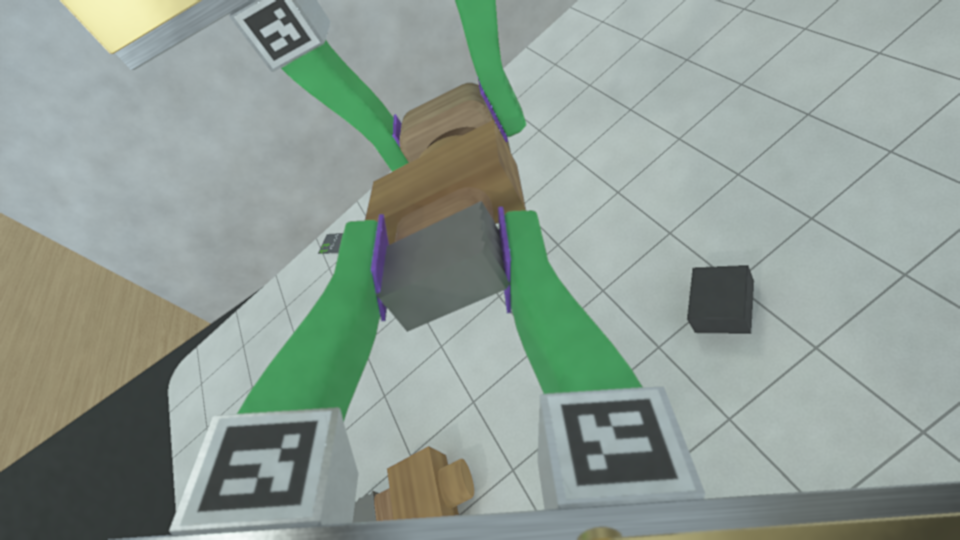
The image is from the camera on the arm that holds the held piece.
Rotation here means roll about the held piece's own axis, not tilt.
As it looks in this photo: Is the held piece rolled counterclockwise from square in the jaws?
yes
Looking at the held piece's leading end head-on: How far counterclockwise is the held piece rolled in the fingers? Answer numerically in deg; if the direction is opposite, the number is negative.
-25.4
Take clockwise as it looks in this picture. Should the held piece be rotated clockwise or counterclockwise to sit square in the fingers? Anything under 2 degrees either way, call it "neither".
clockwise
